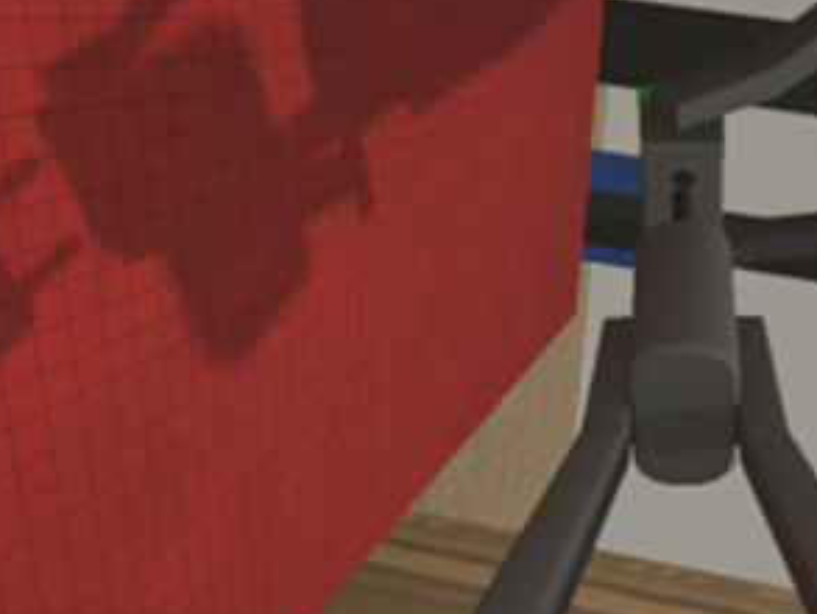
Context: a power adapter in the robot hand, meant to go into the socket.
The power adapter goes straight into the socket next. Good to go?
Yes. It's lined up and straight, so guide it straight in.
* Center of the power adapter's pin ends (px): (682, 234)
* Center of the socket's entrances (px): (682, 218)
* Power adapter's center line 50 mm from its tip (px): (684, 414)
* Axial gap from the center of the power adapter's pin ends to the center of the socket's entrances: 6 mm
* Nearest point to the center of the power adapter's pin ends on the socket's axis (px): (682, 234)
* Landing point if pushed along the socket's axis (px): (682, 218)
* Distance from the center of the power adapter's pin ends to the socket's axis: 0 mm
